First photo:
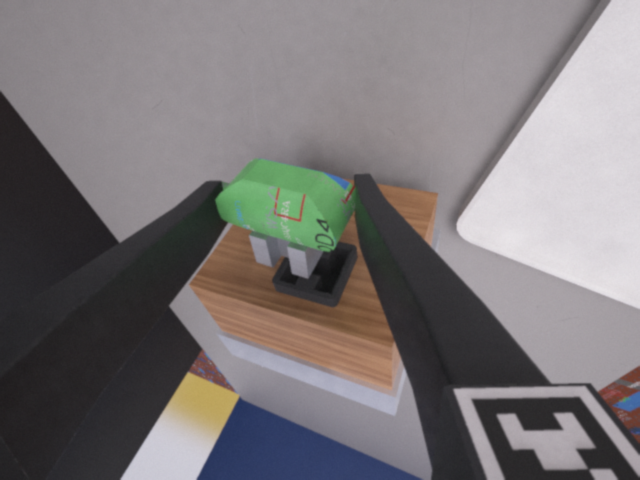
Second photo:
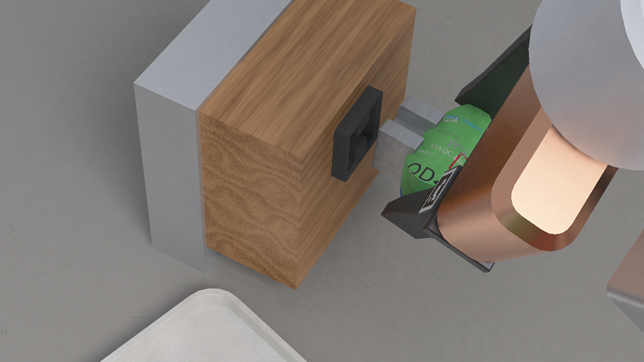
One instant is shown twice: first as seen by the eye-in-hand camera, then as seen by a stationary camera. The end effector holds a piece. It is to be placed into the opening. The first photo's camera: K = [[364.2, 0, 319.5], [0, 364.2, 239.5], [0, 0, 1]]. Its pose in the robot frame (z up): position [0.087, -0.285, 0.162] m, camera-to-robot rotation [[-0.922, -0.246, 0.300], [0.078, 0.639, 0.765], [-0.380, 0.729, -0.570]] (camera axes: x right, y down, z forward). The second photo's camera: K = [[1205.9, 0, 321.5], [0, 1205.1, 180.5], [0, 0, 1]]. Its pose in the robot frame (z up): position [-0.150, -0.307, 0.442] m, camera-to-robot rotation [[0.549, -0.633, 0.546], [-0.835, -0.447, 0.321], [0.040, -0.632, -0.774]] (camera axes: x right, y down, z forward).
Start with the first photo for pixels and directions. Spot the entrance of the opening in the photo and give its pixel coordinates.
(315, 263)
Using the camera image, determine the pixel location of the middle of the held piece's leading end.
(295, 251)
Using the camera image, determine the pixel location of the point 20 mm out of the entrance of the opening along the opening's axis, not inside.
(307, 232)
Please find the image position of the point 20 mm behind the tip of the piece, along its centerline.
(289, 216)
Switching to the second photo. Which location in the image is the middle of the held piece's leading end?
(389, 130)
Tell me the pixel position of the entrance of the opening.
(363, 137)
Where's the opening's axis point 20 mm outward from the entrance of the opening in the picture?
(408, 156)
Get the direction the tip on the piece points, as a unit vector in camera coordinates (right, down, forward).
[-0.83, -0.48, 0.28]
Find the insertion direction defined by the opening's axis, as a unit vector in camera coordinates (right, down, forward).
[-0.87, -0.40, 0.28]
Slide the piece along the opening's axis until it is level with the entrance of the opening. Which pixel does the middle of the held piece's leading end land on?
(372, 123)
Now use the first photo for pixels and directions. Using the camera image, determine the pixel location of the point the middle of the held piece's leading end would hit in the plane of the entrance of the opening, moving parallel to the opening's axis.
(298, 262)
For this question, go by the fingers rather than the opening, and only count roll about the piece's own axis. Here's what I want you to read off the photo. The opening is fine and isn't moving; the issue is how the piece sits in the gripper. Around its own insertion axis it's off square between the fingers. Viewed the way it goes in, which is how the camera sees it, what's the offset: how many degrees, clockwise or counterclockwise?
23 degrees clockwise
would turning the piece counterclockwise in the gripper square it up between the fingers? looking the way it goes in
yes
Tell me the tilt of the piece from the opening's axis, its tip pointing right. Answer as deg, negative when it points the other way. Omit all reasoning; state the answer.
-5
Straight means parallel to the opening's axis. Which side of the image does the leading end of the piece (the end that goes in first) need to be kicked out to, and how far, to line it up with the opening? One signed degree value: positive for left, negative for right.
-5°
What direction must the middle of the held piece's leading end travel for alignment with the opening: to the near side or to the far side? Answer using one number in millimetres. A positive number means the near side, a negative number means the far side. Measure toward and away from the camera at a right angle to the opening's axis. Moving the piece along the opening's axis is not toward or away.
3.2
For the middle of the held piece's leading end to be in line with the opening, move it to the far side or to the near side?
Near side
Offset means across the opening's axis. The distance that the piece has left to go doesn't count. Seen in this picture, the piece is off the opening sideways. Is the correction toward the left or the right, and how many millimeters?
Toward the right, 6.7 mm
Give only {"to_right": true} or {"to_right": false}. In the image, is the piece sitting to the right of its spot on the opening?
{"to_right": false}
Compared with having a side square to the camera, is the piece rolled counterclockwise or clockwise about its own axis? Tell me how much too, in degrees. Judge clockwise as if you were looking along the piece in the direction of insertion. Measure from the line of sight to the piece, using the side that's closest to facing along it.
33° clockwise
